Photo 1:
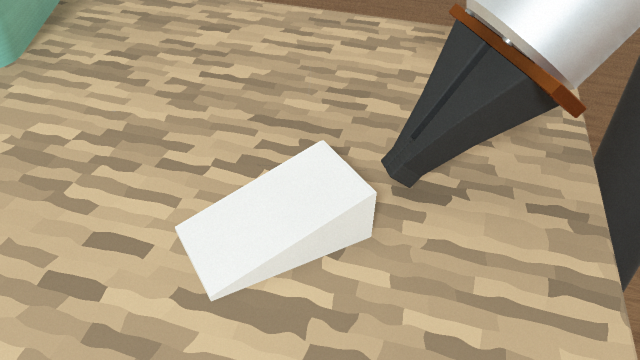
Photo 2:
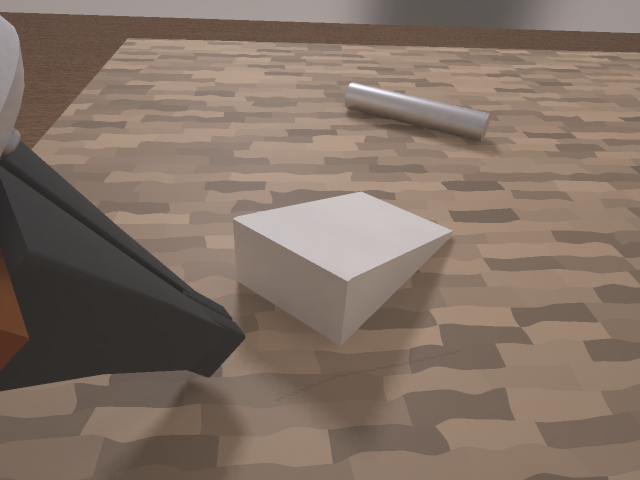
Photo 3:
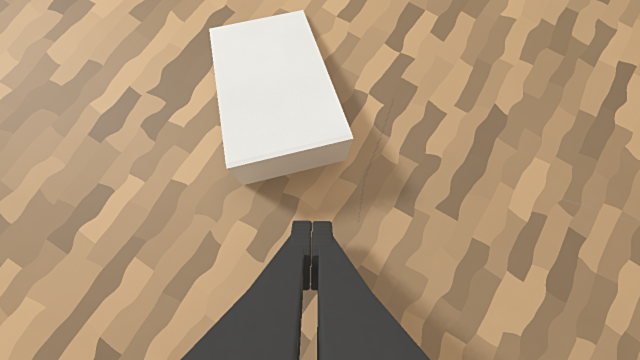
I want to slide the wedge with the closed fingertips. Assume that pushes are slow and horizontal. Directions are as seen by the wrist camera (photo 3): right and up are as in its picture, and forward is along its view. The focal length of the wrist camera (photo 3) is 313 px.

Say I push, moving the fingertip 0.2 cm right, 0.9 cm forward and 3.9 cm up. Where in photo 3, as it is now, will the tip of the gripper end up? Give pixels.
(316, 142)

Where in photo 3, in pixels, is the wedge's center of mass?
(278, 104)

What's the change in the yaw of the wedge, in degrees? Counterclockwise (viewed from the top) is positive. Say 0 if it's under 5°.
9

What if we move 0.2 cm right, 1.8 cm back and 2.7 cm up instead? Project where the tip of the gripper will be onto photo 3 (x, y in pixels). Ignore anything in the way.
(316, 168)

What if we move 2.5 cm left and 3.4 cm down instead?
(249, 323)
